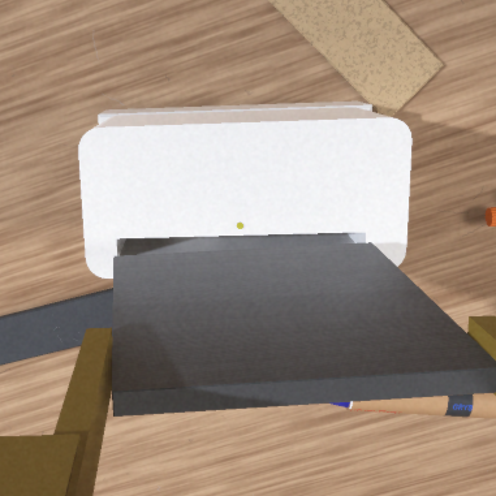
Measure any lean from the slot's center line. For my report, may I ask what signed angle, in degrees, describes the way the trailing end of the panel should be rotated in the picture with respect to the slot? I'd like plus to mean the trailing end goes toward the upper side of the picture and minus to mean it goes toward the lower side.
+4.4°
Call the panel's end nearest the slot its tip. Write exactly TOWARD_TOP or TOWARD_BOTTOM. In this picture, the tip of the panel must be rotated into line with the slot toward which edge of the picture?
TOWARD_BOTTOM
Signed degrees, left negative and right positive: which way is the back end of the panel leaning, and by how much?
+5.8°
